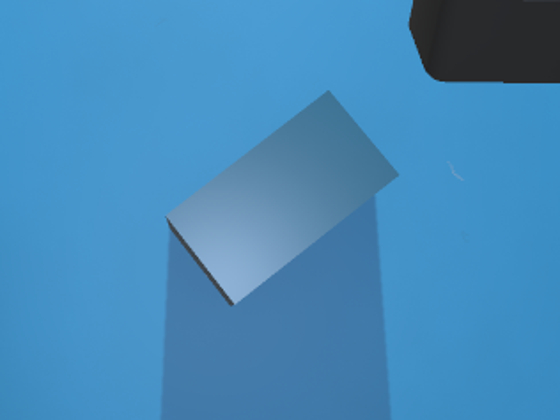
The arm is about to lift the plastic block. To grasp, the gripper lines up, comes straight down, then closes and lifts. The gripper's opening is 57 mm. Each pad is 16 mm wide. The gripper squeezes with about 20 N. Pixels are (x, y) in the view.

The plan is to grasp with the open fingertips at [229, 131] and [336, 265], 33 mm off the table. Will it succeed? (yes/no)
yes
